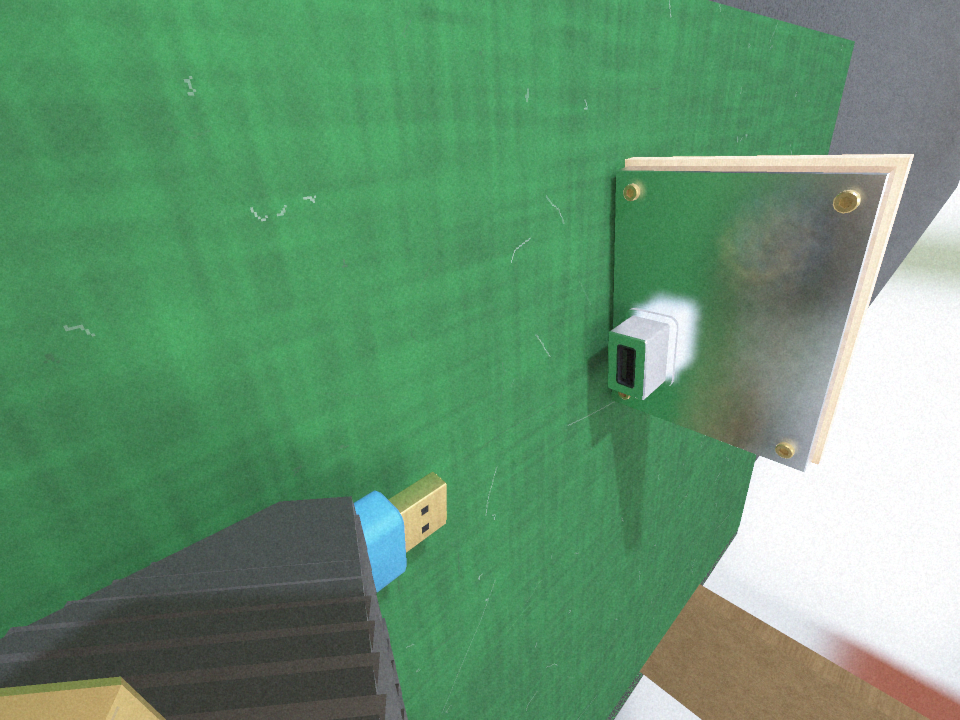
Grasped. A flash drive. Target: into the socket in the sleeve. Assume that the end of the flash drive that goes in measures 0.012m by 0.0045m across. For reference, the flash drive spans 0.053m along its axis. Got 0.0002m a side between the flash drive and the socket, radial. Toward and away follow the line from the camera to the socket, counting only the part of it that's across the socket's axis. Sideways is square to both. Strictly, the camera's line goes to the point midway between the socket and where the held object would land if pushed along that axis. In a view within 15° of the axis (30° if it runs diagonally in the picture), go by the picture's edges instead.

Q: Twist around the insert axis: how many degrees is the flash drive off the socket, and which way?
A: 9°, clockwise
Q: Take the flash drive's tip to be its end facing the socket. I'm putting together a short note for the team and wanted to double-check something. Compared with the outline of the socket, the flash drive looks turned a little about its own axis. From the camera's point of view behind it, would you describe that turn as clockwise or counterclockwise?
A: Clockwise
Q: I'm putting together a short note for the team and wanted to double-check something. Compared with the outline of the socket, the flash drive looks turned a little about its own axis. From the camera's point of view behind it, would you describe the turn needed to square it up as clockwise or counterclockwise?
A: Counterclockwise
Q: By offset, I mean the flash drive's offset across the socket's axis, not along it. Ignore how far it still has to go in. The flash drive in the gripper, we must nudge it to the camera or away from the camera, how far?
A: Away from the camera, 1.8 mm.
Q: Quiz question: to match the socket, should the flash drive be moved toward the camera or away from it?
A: Away from it
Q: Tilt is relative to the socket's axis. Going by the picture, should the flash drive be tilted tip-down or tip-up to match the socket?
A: tip-up
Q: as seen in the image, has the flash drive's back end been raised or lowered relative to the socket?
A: it's been raised.
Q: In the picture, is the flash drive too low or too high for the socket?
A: It's too high in the picture.
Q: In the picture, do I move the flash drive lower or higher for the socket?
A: Move it lower in the picture.
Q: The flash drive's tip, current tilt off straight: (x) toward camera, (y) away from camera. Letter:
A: y
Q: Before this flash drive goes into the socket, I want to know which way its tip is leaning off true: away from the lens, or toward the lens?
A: Away from the lens
